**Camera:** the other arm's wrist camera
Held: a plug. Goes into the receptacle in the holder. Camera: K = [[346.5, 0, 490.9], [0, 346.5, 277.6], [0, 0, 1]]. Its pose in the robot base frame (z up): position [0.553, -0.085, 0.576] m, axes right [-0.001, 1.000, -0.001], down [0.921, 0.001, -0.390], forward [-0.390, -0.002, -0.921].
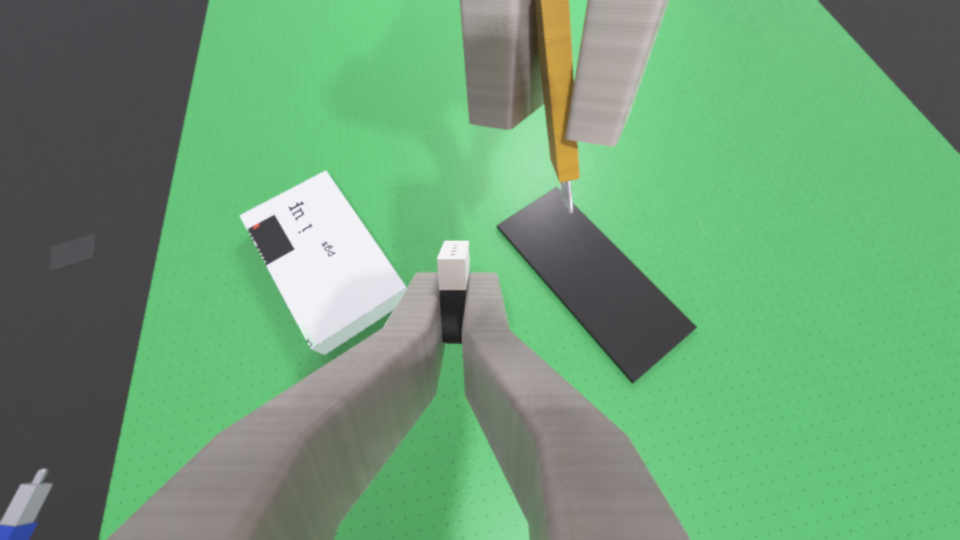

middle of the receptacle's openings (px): (454, 249)
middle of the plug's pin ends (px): (567, 203)
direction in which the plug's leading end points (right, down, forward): [0.21, 0.77, 0.60]
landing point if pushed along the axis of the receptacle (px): (561, 268)
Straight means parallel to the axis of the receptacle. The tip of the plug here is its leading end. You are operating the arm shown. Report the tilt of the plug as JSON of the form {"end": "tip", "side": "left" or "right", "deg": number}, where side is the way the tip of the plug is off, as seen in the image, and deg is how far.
{"end": "tip", "side": "right", "deg": 12}
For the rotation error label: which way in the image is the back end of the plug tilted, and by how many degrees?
Left, 12°
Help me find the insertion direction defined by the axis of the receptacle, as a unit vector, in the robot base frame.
[0.70, 0.00, -0.72]
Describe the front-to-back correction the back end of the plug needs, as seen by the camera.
Leaning away from the camera
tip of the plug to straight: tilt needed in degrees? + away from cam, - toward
-16°
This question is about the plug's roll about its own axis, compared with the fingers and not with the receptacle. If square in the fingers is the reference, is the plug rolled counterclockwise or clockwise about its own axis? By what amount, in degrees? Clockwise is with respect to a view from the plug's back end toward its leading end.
counterclockwise, 24 degrees
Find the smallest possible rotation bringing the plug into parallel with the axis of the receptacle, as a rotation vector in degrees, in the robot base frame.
[-9, -15, -9]
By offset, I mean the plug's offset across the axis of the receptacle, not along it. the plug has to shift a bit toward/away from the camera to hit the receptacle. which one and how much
away, 12.2 mm
